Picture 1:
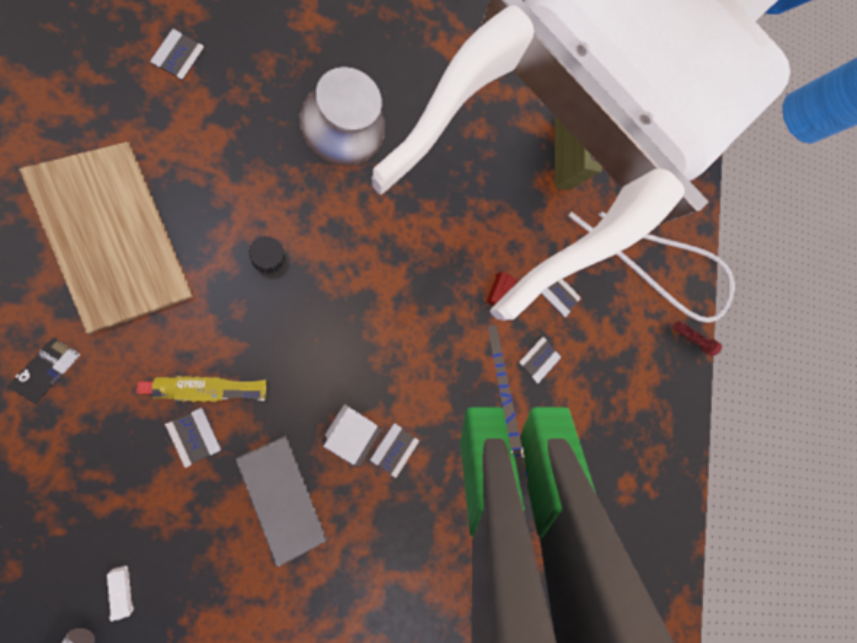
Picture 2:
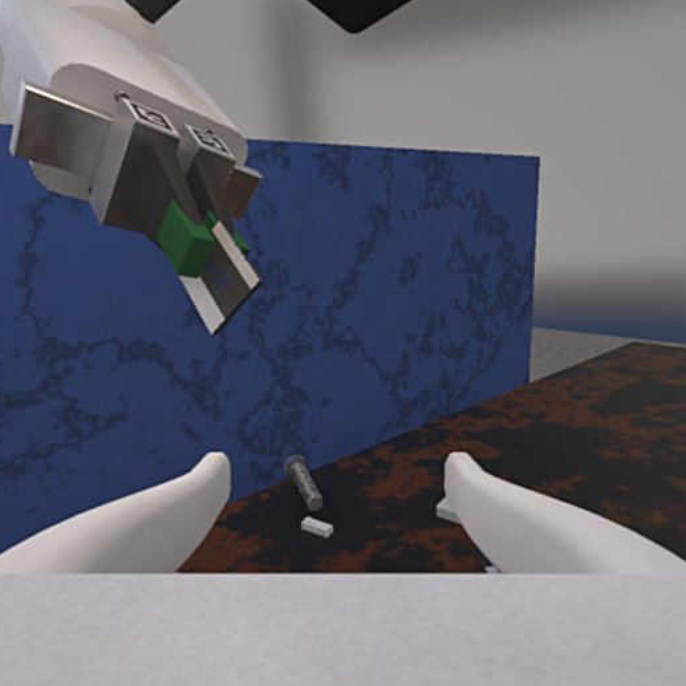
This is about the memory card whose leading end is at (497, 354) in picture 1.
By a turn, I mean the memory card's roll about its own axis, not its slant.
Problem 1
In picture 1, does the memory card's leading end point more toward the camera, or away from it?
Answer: away

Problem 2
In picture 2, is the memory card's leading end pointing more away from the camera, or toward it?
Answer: toward

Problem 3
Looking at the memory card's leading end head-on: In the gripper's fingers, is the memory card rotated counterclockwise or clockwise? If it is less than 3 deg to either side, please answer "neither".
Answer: clockwise
